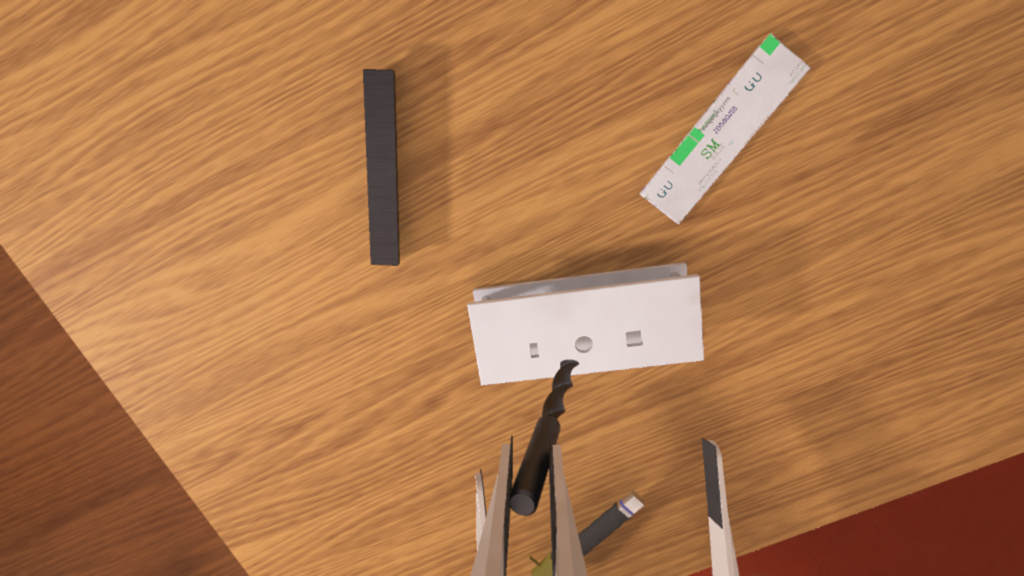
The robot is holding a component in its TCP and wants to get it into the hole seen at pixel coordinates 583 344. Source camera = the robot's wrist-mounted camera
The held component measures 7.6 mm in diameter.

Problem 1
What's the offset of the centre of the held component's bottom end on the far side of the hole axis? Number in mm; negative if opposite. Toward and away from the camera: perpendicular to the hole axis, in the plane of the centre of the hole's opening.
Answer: -4.2
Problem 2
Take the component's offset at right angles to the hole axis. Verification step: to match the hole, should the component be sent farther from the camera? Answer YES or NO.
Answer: YES
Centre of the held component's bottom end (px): [569, 363]
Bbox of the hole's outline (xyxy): [574, 336, 593, 353]
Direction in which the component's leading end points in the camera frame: [0.23, -0.28, 0.93]
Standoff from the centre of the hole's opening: 26.8 mm
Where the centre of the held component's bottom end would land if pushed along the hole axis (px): [566, 338]
